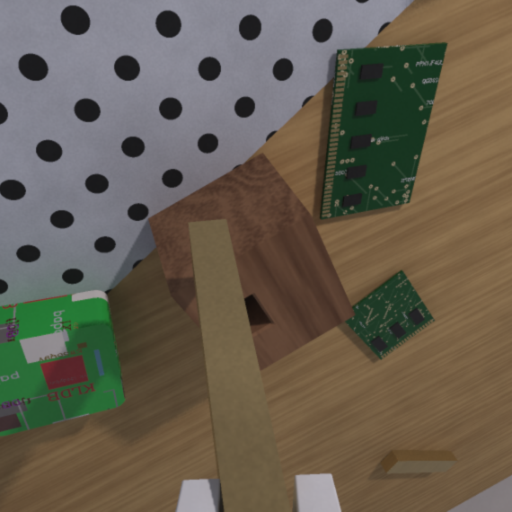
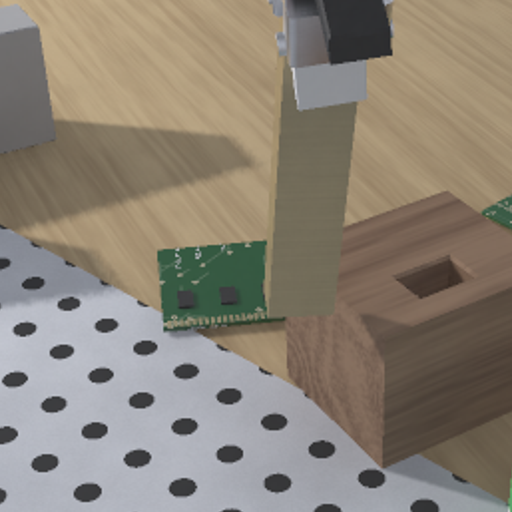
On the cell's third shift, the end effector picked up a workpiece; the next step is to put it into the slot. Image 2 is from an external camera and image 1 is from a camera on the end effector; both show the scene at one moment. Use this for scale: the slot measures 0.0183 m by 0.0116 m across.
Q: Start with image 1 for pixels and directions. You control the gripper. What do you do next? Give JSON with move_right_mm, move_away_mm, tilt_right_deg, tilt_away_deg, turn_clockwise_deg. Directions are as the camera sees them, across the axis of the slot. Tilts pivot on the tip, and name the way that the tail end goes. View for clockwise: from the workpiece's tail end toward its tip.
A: {"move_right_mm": 1.9, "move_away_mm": 42.0, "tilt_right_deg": 9, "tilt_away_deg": -1, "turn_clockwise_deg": -24}
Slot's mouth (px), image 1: [248, 318]
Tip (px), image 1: [208, 243]
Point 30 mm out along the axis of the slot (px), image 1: [279, 384]
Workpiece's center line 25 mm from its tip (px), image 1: [219, 307]
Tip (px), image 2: [298, 303]
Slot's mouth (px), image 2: [435, 276]
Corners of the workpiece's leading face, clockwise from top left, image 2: [263, 291], [328, 288], [333, 315], [268, 318]
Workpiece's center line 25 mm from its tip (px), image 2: [304, 229]
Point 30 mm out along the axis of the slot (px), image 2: [440, 180]
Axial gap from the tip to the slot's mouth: 4.7 mm
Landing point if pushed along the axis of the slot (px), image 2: [298, 317]
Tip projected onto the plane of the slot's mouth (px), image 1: [204, 234]
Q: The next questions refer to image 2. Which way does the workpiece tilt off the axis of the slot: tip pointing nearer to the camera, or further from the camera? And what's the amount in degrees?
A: 8° further
